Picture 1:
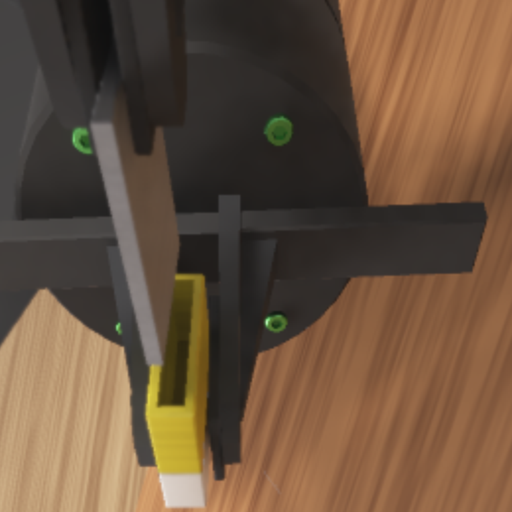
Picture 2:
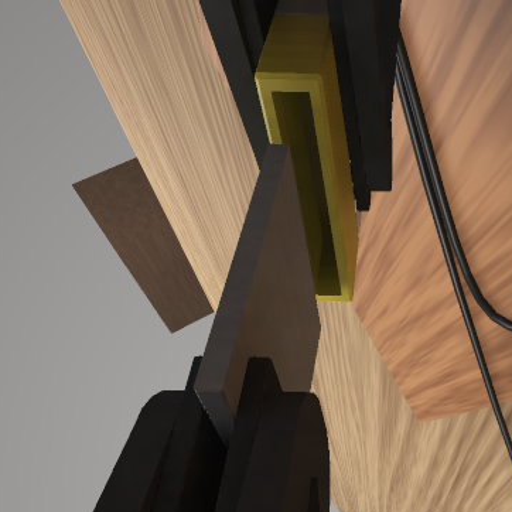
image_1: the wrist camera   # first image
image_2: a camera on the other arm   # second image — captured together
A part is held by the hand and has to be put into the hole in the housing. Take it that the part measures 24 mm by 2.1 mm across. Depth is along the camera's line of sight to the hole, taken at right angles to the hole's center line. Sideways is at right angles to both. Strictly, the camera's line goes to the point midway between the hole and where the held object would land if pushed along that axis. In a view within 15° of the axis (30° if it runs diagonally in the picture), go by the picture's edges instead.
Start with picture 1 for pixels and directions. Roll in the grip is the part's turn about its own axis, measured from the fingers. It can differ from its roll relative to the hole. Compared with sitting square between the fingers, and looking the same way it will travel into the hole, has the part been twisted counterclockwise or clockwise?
clockwise

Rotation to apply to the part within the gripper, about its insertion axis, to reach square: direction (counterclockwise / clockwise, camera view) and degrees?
counterclockwise, 1.8°

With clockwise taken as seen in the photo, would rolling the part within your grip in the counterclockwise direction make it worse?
No

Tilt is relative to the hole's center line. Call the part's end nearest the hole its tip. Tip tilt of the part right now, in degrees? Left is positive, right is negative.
-1.5°

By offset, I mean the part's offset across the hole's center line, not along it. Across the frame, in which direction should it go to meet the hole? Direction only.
right

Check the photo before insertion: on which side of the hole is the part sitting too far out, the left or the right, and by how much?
The left, 1 mm

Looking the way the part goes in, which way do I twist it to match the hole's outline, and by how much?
Counterclockwise, 1.8°

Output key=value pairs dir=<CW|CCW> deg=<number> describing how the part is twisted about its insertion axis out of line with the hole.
dir=CW deg=1.8

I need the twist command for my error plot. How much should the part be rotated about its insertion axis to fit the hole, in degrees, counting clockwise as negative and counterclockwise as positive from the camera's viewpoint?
1.8°
